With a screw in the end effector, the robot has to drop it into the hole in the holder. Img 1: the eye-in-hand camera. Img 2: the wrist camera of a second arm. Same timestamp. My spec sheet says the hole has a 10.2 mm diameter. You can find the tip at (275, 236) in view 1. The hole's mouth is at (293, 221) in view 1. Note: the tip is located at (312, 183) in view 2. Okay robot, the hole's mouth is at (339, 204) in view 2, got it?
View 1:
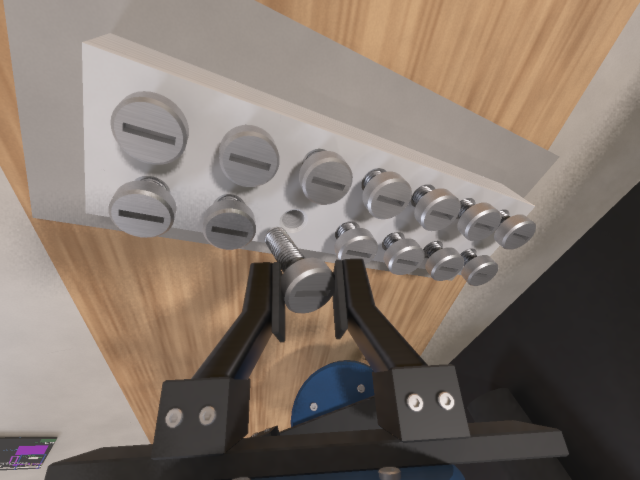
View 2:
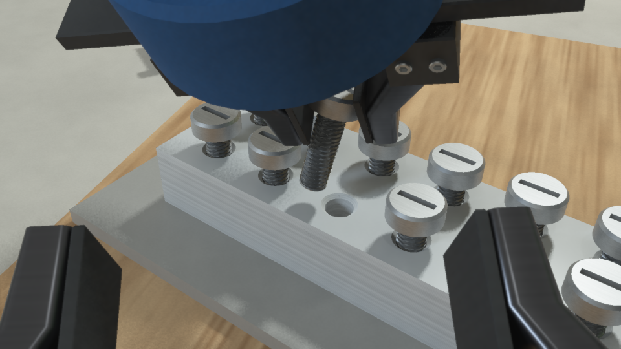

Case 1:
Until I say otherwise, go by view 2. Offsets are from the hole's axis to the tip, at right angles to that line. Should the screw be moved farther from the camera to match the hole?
No
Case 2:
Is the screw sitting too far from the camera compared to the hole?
Yes
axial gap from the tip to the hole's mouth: 8.2 mm
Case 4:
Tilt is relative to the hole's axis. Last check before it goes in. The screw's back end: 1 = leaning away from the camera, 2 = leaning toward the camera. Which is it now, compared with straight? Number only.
1
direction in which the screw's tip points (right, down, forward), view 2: [-0.23, 0.80, 0.56]
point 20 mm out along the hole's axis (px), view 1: (302, 249)
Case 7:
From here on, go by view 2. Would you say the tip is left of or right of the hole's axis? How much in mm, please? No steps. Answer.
9.4 mm left
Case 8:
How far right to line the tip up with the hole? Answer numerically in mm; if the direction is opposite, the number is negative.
9.4
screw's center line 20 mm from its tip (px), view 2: (326, 134)
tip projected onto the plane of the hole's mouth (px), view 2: (312, 201)
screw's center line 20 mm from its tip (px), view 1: (292, 262)
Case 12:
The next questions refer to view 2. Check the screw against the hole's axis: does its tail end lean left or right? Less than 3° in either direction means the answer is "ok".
right
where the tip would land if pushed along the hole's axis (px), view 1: (272, 225)
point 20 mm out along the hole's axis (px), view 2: (341, 158)
